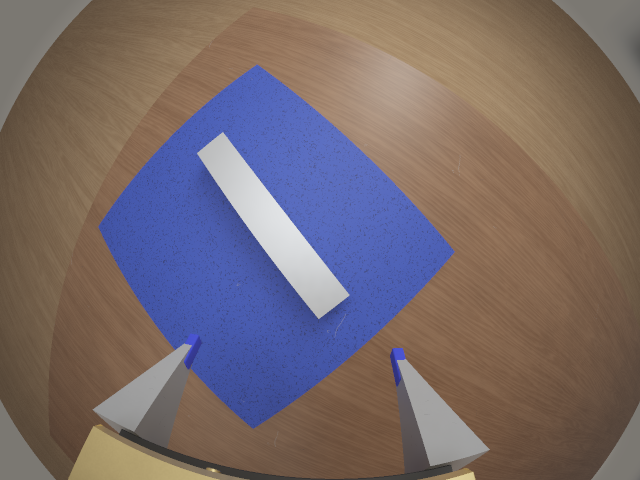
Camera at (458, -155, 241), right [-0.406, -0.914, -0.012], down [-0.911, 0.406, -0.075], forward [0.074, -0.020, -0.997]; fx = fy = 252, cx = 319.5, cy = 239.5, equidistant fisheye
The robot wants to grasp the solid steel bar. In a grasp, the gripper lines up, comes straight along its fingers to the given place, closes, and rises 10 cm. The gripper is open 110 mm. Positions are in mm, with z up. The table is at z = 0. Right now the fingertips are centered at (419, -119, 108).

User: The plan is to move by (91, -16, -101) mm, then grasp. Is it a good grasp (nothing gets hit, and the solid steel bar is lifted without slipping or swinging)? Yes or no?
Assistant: No

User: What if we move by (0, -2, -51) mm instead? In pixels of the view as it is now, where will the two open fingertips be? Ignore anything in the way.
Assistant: (232, 319) and (376, 327)

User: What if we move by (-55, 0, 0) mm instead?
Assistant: (242, 414) and (417, 417)

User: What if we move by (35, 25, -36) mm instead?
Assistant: (179, 292) and (325, 305)

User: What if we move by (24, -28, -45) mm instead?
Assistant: (245, 279) and (396, 285)
